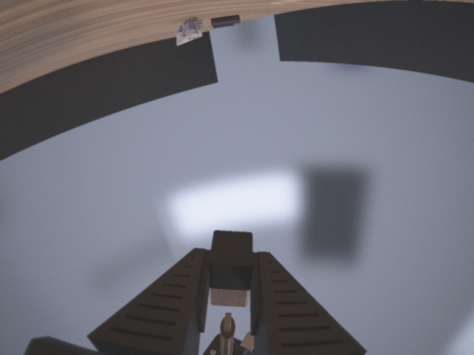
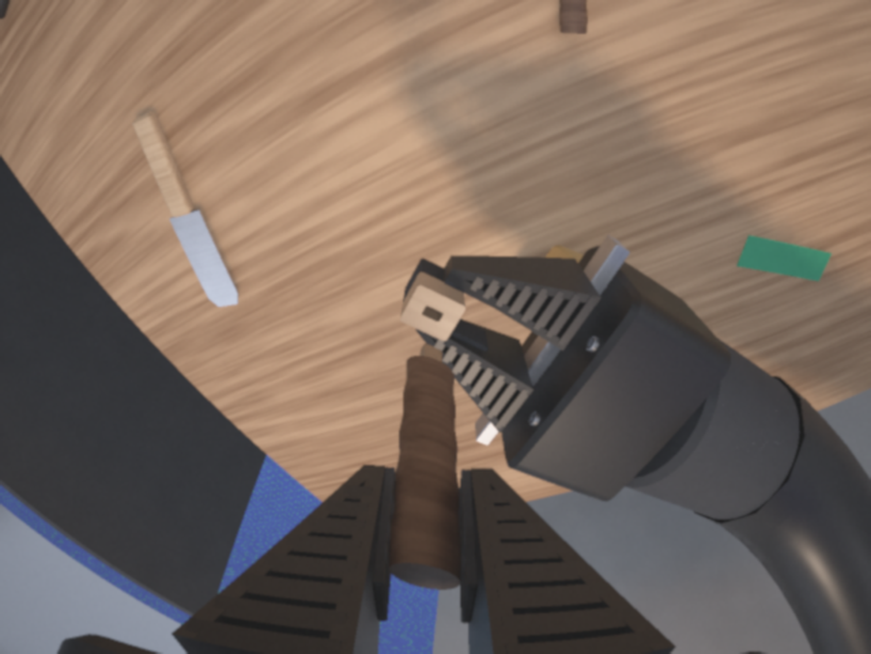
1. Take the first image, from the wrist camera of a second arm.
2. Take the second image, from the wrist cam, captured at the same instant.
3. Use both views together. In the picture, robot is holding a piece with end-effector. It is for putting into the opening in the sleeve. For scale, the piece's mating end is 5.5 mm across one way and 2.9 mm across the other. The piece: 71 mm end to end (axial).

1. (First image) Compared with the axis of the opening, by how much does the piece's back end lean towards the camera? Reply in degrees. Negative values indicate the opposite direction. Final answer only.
0

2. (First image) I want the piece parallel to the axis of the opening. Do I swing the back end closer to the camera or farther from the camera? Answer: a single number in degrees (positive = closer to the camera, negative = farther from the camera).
0

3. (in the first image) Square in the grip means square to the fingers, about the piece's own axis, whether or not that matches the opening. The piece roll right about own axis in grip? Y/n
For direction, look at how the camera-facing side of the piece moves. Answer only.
Yes
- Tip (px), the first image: [228, 317]
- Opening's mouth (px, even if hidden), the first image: [229, 289]
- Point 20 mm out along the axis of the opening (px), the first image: [228, 315]
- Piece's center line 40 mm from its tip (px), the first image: [226, 351]
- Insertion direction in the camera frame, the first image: [0.05, -0.87, -0.49]
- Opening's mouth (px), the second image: [432, 313]
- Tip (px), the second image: [431, 350]
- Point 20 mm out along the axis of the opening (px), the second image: [431, 346]
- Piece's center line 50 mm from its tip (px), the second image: [427, 486]
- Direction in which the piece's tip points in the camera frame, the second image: [0.01, -0.48, 0.88]
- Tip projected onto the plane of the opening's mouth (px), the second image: [432, 313]
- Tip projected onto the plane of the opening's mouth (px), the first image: [229, 288]

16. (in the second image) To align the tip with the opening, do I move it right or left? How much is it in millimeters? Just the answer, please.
Right, 0.1 mm

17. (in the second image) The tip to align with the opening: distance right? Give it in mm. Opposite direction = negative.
0.1
